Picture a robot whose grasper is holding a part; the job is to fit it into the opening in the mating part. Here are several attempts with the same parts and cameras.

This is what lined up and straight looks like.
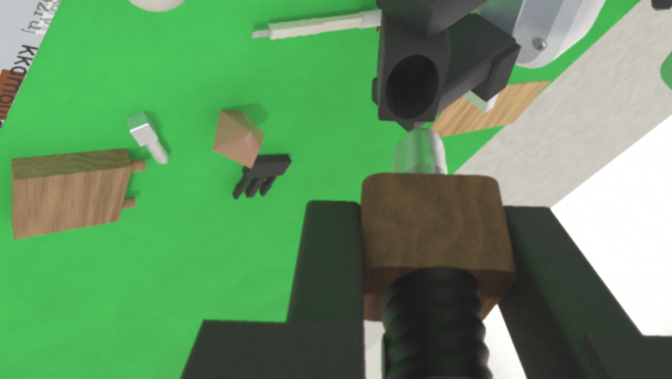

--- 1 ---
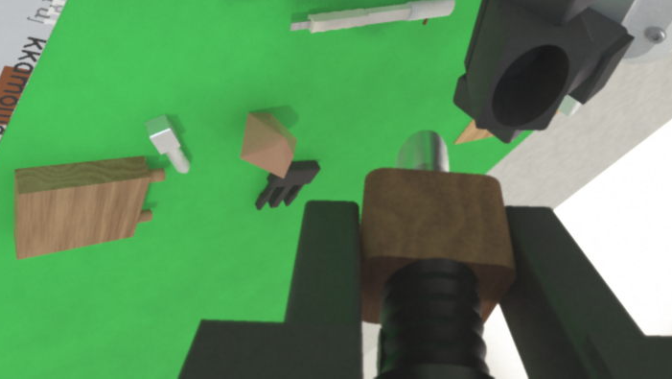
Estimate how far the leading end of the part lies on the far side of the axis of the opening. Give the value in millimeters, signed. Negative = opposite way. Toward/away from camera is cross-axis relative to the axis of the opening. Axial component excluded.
+16.5
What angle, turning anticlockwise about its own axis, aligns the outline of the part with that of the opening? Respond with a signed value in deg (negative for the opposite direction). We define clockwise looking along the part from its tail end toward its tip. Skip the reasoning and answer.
+1
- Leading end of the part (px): [420, 160]
